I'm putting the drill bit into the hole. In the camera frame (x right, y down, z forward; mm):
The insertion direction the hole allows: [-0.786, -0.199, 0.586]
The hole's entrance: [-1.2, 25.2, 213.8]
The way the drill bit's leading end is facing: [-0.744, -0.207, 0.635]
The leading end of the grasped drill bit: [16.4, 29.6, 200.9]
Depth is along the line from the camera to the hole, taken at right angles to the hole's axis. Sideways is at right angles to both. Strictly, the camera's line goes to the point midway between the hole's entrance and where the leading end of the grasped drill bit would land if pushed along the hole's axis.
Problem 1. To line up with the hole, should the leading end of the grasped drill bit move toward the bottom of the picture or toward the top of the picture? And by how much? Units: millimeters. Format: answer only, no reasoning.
0.1 mm down
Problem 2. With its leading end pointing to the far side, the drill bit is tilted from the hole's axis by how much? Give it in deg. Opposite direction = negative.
3
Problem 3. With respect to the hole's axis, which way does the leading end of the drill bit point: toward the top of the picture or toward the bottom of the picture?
Up
